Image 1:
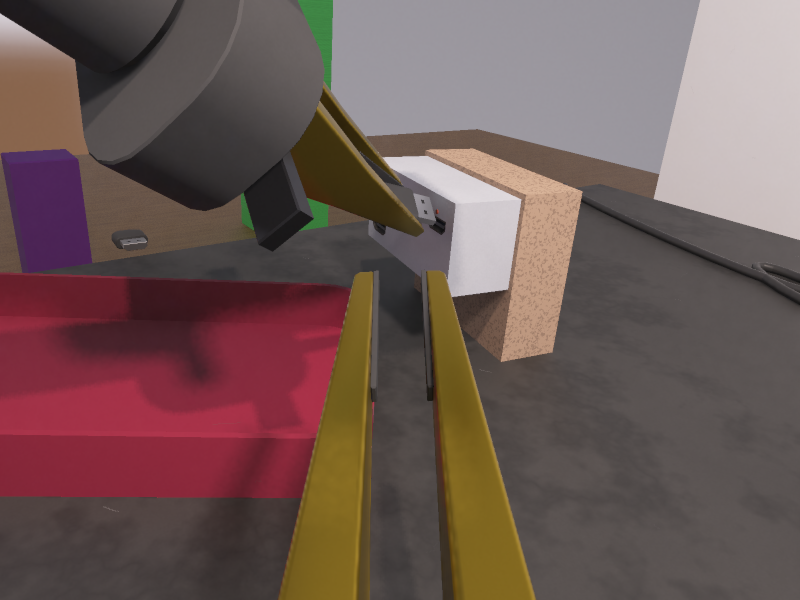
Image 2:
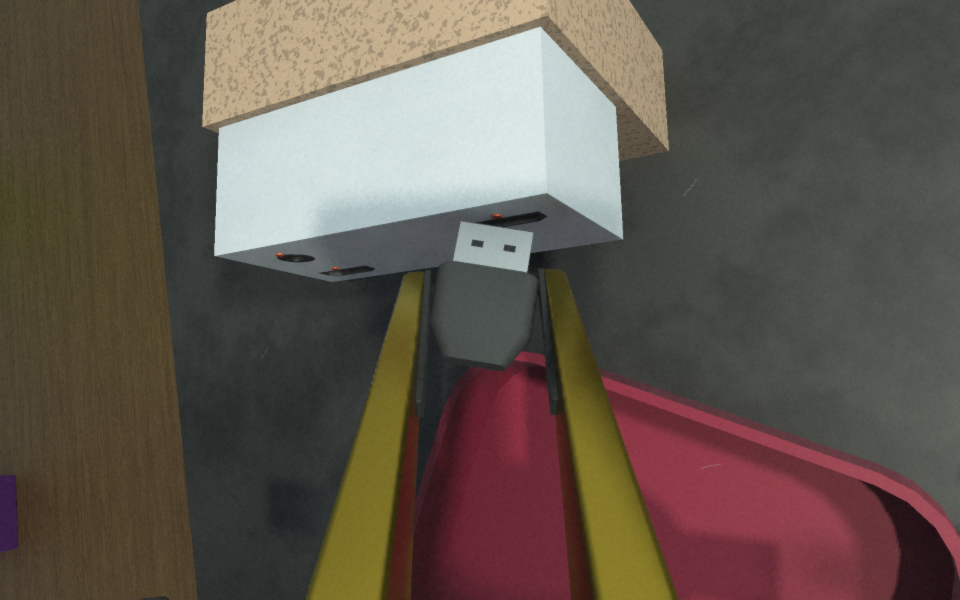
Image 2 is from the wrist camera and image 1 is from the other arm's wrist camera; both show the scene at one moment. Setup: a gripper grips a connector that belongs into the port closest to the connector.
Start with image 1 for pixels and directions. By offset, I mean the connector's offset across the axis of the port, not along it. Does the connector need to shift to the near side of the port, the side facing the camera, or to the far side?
far
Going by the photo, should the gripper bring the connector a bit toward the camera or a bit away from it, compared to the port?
A bit away from the camera, 1.4 mm.
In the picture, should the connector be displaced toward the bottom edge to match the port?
Yes
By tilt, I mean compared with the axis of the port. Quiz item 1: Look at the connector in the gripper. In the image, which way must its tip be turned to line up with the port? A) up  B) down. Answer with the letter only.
A
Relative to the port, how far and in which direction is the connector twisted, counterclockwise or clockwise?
It's twisted 29° clockwise.
